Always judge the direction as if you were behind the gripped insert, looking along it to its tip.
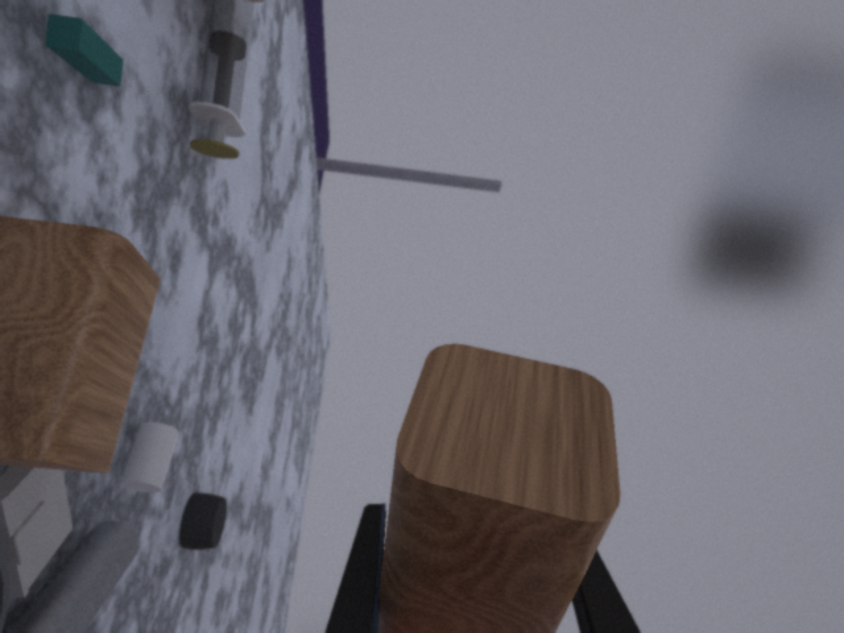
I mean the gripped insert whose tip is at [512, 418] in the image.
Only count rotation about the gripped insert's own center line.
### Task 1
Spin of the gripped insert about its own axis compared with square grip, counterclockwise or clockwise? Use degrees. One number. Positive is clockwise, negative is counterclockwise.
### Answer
-13

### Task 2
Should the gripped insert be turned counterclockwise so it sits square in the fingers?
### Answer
No
